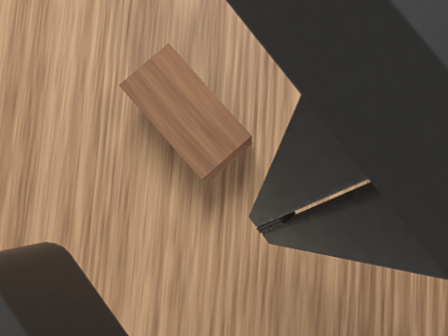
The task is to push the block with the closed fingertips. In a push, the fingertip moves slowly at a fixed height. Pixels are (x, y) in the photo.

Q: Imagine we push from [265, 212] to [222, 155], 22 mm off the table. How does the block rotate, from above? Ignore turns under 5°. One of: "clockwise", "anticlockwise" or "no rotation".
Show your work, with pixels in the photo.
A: In the photo, it goes mostly up.
The center of mass is at [190, 117].
The push's line passes through the center of mass.
Pushing up, through the center of mass, slides it with almost no turn.
Answer: no rotation
